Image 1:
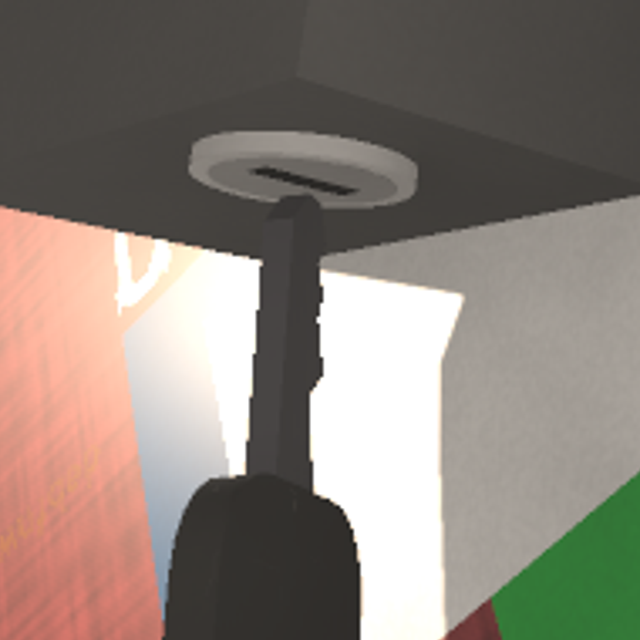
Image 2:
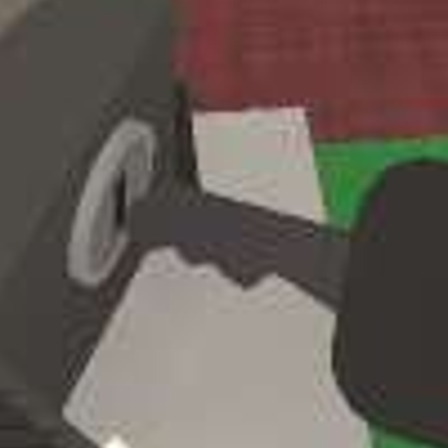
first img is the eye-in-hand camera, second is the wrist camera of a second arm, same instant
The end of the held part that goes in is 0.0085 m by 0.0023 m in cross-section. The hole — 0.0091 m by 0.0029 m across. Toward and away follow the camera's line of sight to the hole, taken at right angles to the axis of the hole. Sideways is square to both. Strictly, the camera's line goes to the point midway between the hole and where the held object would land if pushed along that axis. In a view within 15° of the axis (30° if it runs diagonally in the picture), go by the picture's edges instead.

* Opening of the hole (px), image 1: [304, 181]
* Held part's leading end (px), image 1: [301, 200]
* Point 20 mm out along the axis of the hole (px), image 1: [266, 435]
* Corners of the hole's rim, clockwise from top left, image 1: [243, 171], [265, 165], [363, 191], [340, 195]
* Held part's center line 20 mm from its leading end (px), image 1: [284, 451]
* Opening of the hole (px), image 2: [119, 204]
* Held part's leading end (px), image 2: [129, 215]
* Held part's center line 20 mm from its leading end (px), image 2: [317, 268]
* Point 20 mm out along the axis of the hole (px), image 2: [298, 278]
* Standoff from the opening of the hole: 1 mm
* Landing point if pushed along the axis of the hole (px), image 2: [117, 210]
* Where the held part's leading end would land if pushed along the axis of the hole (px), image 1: [304, 183]

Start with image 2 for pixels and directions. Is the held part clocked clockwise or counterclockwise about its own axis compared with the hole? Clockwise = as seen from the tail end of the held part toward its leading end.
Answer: Clockwise

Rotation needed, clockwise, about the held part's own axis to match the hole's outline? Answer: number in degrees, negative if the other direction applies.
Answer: -34

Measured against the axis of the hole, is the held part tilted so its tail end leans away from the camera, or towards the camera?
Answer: Away

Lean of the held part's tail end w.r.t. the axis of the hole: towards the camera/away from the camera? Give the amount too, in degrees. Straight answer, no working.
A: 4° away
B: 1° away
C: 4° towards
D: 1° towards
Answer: A

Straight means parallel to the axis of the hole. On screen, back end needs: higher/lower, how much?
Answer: Lower, 6°

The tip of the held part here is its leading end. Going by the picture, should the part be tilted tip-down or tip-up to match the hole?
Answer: tip-up
